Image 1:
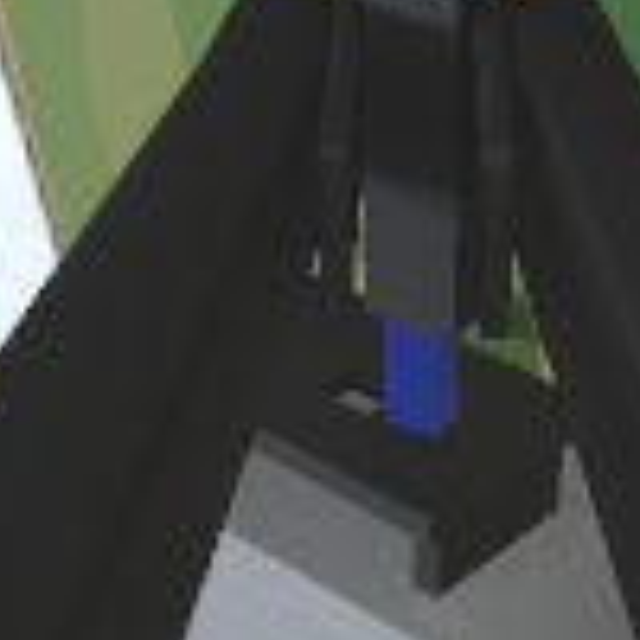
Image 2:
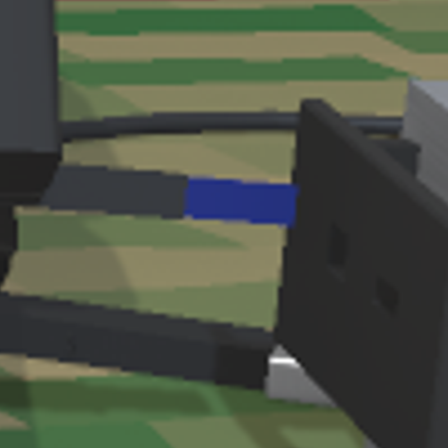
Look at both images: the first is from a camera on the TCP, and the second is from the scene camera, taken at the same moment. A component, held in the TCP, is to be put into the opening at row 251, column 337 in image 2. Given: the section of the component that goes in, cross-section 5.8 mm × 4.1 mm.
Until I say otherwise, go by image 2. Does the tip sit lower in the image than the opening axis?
no

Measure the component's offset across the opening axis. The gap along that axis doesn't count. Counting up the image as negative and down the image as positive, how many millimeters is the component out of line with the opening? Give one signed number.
-4.5 mm

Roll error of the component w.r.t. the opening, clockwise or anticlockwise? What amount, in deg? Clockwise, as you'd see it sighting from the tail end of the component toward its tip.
Hard to tell from this view: probably between 1° anticlockwise and 30° anticlockwise. A closer look or another angle would help.

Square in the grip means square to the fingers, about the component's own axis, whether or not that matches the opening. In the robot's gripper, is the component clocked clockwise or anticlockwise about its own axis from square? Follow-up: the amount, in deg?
Unclear from this view: probably between 39° clockwise and 11° clockwise. A closer look or another angle would help.

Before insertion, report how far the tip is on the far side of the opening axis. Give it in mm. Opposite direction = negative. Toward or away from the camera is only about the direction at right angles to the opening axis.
9.5

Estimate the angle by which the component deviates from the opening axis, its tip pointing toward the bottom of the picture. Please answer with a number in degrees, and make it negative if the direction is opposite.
2
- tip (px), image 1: [421, 418]
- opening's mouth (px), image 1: [358, 391]
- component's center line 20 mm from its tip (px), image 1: [421, 238]
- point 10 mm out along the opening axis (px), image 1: [358, 304]
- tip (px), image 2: [288, 205]
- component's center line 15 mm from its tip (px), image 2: [143, 193]
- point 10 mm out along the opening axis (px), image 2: [239, 247]
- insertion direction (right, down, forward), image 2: [0.99, 0.03, 0.13]
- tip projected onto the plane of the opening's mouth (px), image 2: [312, 206]
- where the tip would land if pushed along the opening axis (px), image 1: [420, 440]

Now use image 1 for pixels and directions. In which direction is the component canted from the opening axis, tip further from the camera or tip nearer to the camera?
further
